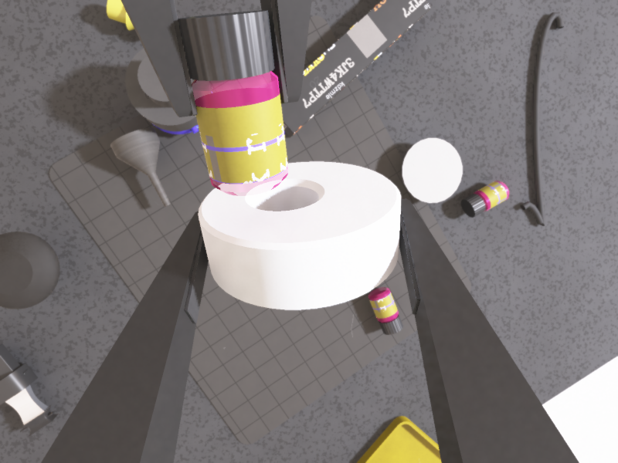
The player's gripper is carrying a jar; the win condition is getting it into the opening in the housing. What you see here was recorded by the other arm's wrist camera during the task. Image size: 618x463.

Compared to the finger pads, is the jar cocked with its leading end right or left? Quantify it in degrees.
Right, 2°
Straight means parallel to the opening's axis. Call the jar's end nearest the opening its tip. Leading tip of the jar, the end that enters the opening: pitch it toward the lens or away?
Toward the lens
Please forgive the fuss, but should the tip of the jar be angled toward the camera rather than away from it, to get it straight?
Yes
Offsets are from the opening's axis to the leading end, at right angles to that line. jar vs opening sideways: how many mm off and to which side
9.5 mm, left
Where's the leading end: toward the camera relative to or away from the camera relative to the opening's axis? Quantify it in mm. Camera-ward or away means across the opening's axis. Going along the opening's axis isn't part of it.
Toward, 16.3 mm
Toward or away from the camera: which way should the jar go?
Away from the camera
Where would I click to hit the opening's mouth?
[285, 193]
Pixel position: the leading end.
[251, 182]
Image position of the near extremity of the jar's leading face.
[251, 195]
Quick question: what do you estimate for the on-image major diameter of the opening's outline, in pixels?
67 px
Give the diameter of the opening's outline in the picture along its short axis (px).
27 px
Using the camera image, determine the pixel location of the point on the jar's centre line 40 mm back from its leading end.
[223, 15]
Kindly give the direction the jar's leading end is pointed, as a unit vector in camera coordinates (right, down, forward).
[0.08, 0.85, 0.51]
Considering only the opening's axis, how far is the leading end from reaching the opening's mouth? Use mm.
11.4 mm
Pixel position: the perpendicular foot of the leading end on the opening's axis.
[281, 159]
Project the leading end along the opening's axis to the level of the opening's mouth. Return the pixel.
[256, 219]
